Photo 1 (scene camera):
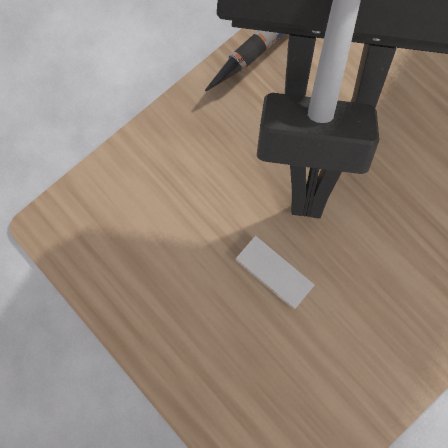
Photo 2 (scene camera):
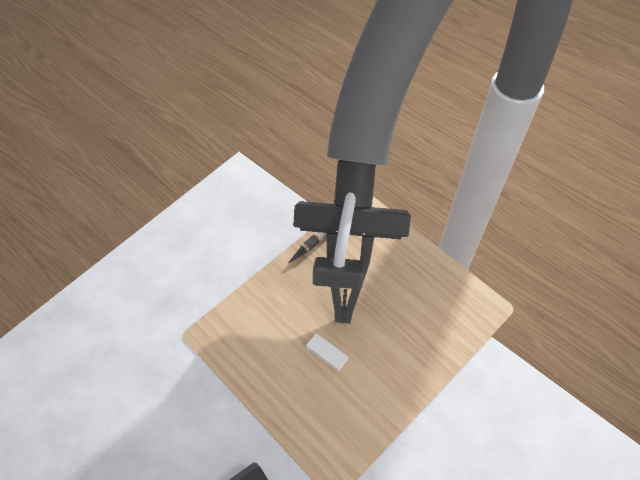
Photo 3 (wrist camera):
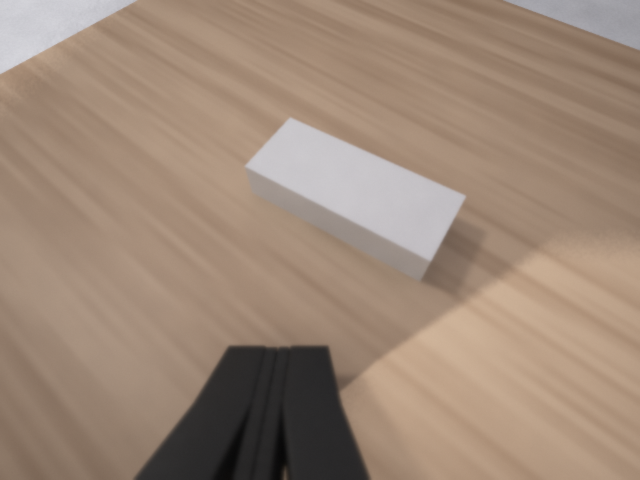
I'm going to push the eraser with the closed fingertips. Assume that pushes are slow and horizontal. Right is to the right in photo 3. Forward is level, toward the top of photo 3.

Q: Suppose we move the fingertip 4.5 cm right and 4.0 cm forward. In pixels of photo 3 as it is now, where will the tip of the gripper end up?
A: (458, 214)

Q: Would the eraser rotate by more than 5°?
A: Yes.
